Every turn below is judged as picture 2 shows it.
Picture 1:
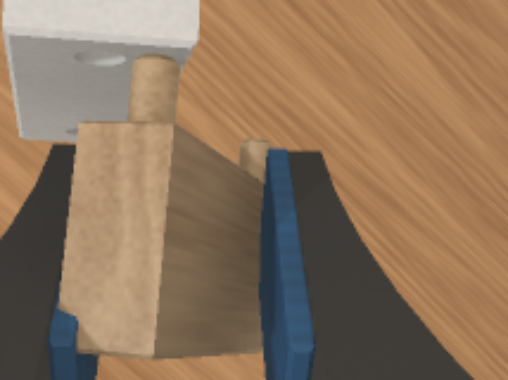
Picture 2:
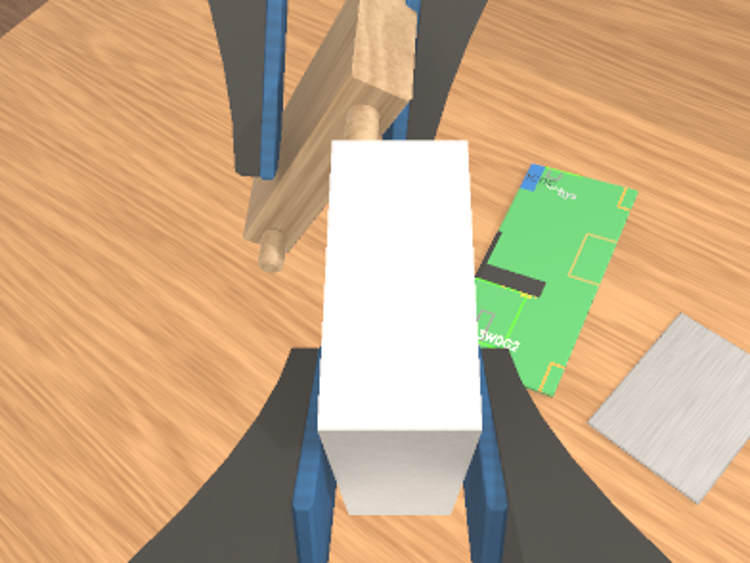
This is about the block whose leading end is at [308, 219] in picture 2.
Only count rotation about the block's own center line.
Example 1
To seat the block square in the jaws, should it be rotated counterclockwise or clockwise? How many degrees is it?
counterclockwise, 20°
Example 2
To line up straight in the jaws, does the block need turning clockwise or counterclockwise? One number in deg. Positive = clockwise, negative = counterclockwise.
-20
